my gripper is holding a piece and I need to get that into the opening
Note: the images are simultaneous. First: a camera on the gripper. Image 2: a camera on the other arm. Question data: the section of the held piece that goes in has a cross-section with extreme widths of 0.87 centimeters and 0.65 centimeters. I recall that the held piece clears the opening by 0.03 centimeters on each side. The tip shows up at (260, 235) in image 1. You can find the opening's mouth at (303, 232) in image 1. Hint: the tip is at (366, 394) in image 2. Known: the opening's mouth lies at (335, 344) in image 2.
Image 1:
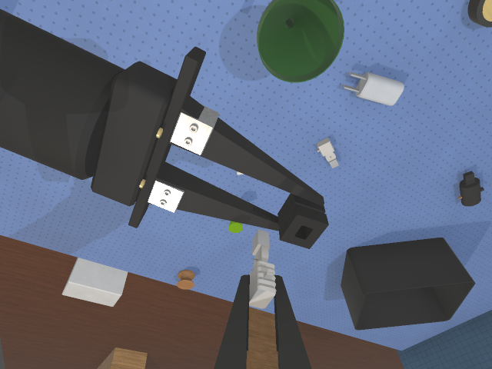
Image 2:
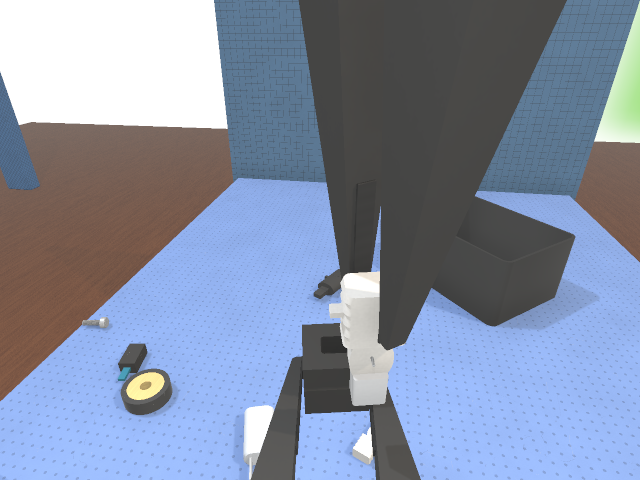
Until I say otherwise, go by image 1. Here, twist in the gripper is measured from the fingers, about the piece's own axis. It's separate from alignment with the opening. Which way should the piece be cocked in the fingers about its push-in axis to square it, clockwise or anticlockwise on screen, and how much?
anticlockwise, 22°
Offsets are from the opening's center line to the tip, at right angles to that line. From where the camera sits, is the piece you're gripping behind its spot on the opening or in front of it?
In front
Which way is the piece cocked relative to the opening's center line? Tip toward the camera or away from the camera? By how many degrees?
0°
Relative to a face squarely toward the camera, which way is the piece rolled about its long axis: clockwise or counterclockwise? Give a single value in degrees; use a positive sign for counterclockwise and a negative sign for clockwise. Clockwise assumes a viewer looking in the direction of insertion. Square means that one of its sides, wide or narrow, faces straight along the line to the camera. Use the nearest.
-22
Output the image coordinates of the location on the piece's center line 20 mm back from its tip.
(261, 265)
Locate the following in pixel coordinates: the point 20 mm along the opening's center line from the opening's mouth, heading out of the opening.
(308, 261)
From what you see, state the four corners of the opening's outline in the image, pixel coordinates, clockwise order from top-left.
(301, 225), (313, 228), (305, 239), (293, 236)
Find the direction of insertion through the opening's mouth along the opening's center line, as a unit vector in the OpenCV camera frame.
[0.04, -0.62, 0.79]
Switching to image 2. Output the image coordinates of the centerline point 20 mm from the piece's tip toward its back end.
(371, 343)
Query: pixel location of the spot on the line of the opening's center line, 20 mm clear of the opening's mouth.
(335, 297)
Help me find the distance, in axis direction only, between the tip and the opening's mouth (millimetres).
5.5
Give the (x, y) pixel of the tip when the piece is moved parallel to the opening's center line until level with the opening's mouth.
(365, 407)
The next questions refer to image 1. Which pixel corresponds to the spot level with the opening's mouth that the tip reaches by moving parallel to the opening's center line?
(260, 228)
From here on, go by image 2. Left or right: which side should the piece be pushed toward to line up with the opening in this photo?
left
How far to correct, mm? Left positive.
9.8 mm
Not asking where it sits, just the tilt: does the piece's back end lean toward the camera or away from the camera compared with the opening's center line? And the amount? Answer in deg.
0°
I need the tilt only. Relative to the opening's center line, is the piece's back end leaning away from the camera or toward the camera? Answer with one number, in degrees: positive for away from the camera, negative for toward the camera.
0
